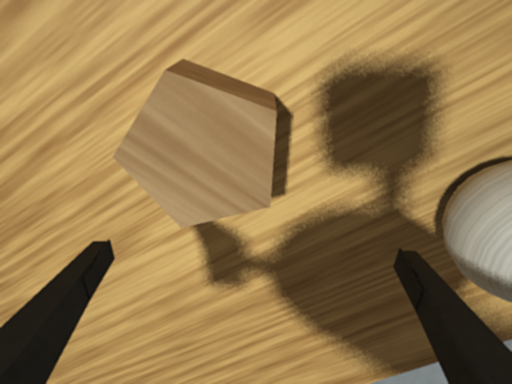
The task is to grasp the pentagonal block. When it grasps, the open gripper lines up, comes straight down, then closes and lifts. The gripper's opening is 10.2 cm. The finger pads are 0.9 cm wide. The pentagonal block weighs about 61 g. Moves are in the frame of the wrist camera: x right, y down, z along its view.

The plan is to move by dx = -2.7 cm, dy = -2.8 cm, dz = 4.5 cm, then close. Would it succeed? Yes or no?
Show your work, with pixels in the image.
Open fingertips: [99, 176] and [302, 183]
Their height above the table: 1.1 cm
Way in: clear.
The fingers overlap it by 2.0 cm from their tips.
Width at the pads: 5.4 cm
Once gripped, the pads press on it about 20° from head-on.
Weight: about 61 g
Center of mass: [206, 146], 2.0 cm horizontally from the middle of where it's gripped
The pads can hold that.
Answer: Yes
